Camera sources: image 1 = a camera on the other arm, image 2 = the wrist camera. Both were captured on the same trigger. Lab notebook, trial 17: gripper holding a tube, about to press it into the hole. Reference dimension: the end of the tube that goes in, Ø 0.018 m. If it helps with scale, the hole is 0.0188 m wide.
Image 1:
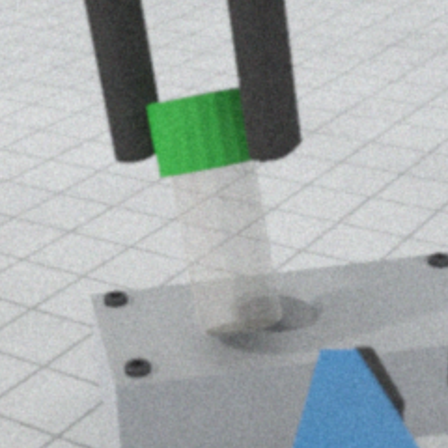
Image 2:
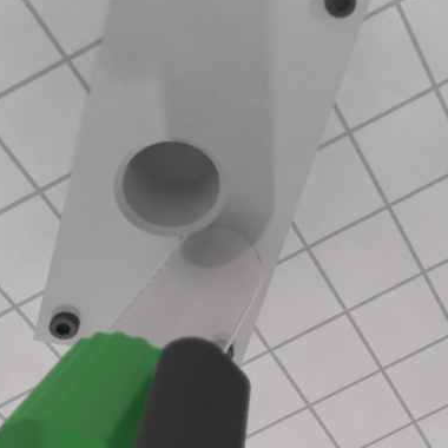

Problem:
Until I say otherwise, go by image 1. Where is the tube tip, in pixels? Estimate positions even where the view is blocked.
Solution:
[241, 326]
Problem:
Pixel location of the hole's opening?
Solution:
[276, 309]
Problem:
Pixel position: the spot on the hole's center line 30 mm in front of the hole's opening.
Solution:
[277, 185]
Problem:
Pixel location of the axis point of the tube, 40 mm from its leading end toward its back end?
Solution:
[207, 140]
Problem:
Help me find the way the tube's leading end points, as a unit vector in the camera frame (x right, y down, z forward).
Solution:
[0.19, 0.96, 0.23]
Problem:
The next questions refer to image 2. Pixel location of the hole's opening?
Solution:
[171, 188]
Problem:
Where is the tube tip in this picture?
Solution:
[221, 263]
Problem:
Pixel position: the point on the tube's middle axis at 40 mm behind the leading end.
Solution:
[109, 429]
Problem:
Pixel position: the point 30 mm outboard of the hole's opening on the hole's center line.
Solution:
[150, 285]
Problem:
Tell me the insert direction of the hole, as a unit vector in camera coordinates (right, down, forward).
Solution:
[-0.12, -0.32, 0.94]
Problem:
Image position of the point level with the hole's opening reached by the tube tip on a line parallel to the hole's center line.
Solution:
[221, 252]
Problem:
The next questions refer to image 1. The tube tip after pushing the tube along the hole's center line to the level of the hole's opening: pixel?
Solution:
[241, 342]
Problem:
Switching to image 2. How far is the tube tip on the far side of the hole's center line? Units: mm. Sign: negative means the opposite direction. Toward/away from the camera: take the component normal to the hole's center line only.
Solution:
13
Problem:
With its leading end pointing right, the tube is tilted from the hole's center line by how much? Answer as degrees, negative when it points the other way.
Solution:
21
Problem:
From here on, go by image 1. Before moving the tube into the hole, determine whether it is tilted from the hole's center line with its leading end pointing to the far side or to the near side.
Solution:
Near side
